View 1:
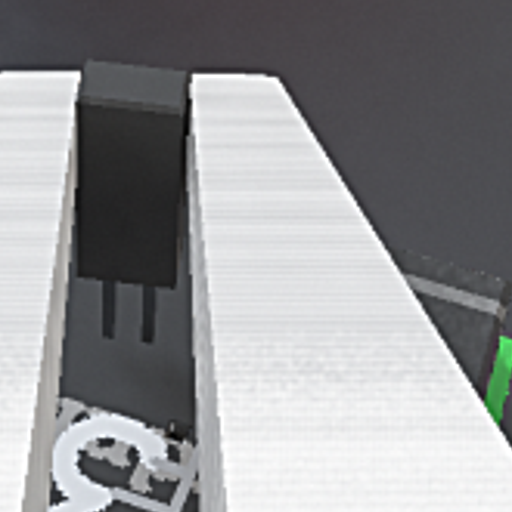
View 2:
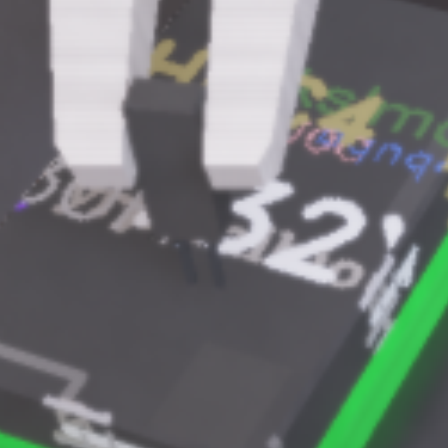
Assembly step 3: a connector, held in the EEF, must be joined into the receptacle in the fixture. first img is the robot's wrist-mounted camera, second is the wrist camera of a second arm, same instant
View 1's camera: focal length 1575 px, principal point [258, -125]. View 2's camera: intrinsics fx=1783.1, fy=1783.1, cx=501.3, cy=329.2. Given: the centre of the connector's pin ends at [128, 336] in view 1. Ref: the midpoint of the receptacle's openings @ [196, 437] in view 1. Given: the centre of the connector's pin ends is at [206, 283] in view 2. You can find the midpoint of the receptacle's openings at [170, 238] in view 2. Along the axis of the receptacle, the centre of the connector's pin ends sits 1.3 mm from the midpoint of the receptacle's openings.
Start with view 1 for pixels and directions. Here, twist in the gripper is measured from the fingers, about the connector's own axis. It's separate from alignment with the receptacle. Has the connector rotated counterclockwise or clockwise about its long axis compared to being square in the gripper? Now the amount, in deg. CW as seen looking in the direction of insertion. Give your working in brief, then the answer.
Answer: Across its tip, its midline runs from [103, 332] to [154, 339]
Square in the fingers, that would run from [102, 336] to [154, 336]
So it's rolled about 9° clockwise
So: clockwise, 9°
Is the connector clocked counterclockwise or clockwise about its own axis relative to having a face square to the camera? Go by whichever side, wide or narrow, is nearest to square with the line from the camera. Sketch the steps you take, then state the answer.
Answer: Across its tip, its midline runs from [103, 332] to [154, 339]
Square to the camera, that would run from [102, 336] to [154, 336]
So it's rolled about 9° clockwise
So: clockwise
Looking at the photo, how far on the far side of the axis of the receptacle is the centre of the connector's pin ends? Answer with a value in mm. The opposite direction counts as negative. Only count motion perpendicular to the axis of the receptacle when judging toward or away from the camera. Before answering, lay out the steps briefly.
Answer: View 1: tip at [128, 336], receptacle at [196, 437]
View 2: tip at [206, 283], receptacle at [170, 238]
Let g be the gap along the axis, d the offset away from view 1's camera, and s the offset to the right in view 1
s ≈ -4.5 mm
In view 1 it looks 5.9 mm out along the axis: 0.58 g + 0.81 d + 0.03 s = 5.9
In view 2 it looks -4.4 mm out along the axis: 0.71 g - 0.66 d + 0.23 s = -4.4
Solving: g = 1.3 mm, d = 6.5 mm
So: 6.5
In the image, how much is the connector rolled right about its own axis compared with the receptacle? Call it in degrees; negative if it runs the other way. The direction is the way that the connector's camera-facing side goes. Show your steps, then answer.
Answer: Across its tip, its midline runs from [103, 332] to [154, 339]
Matched to the receptacle, that would run from [104, 328] to [152, 343]
So it's rolled about 13° right
So: 13
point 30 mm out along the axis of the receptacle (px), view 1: [220, 72]
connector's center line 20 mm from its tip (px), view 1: [133, 106]
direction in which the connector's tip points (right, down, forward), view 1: [-0.06, 0.82, 0.57]
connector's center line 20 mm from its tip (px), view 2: [167, 110]
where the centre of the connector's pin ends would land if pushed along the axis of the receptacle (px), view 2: [208, 293]
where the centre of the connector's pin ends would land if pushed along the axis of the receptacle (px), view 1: [128, 349]
